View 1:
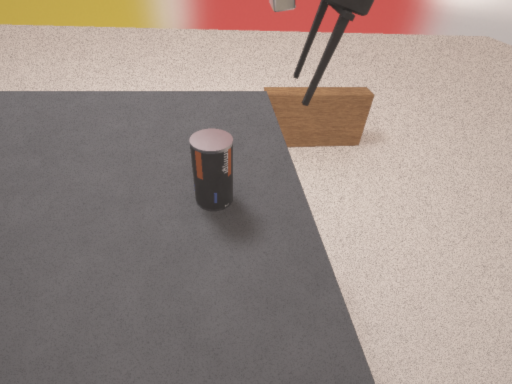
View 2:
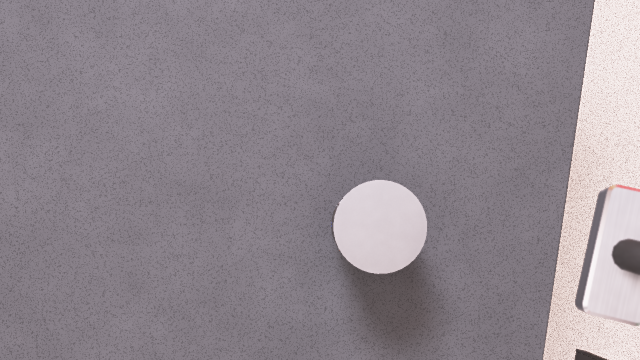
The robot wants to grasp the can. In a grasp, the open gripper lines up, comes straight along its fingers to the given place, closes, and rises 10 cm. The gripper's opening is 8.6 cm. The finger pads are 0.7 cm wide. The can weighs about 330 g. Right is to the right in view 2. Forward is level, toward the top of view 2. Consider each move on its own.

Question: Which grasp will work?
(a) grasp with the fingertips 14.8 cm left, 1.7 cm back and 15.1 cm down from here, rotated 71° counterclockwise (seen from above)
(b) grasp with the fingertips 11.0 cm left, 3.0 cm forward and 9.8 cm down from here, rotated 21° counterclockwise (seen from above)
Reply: (b)

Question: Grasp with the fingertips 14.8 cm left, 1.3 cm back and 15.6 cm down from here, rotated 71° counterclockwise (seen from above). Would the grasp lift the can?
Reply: No

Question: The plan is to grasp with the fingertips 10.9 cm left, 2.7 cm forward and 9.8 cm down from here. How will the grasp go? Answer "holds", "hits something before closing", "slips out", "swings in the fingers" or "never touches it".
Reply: holds
